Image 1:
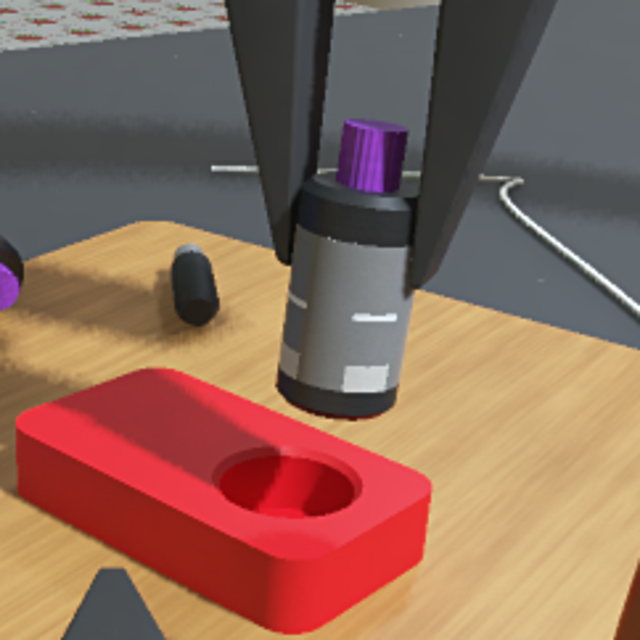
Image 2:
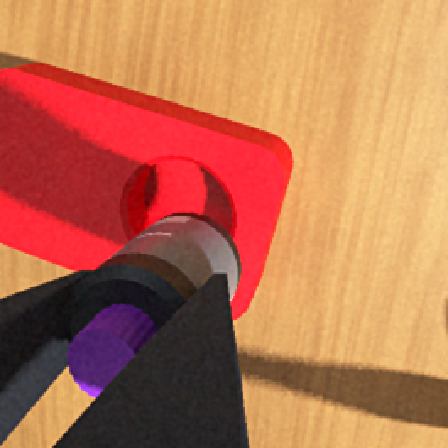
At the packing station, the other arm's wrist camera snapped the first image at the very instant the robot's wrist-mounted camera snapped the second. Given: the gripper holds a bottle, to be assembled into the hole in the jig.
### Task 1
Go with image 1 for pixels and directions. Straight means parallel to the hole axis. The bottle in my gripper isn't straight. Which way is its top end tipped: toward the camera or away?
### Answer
Away from the camera.

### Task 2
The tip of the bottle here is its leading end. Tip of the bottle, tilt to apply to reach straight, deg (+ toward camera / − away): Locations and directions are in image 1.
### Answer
-4°

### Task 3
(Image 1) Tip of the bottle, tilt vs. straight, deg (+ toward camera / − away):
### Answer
4°

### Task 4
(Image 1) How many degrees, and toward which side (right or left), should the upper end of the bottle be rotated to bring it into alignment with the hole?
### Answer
3° to the left

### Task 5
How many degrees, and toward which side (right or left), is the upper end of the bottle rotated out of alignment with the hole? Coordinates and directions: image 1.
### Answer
3° to the right

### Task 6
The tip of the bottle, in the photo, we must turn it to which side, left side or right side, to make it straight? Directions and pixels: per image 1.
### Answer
right

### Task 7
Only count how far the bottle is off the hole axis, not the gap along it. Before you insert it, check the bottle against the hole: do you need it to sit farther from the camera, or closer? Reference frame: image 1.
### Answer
Farther

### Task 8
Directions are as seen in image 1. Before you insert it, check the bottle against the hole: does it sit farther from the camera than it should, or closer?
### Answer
Closer

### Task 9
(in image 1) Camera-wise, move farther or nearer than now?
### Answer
Farther

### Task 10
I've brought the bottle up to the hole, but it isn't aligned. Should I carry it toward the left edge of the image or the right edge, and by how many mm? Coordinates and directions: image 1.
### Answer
The left edge, 9.0 mm
